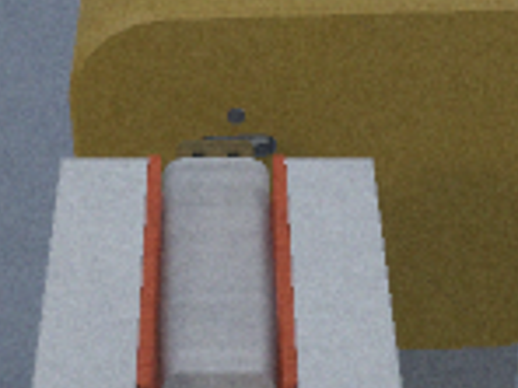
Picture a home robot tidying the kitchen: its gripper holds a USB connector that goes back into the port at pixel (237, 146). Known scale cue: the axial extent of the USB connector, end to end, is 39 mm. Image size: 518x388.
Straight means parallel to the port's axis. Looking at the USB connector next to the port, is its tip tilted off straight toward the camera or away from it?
Its tip is tilted off away from the camera.
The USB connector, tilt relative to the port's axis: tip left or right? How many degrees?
Left, 1 degree
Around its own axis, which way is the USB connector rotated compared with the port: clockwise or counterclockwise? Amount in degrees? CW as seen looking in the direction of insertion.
Clockwise, 2 degrees
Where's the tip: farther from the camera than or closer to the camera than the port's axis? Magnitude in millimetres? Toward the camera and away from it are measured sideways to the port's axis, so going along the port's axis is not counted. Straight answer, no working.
Closer, 4.8 mm
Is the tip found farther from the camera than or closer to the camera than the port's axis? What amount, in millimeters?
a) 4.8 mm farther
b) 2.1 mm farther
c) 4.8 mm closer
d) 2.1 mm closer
c
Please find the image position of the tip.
(215, 147)
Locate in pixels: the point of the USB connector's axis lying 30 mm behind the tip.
(217, 333)
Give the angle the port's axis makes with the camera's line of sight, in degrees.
38 degrees
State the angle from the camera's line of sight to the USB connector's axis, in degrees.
34 degrees
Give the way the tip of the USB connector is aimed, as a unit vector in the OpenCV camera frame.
[-0.01, -0.43, 0.90]
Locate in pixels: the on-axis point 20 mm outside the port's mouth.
(238, 269)
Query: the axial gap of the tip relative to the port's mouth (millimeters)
6.3 mm
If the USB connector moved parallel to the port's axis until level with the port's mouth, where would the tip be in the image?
(215, 112)
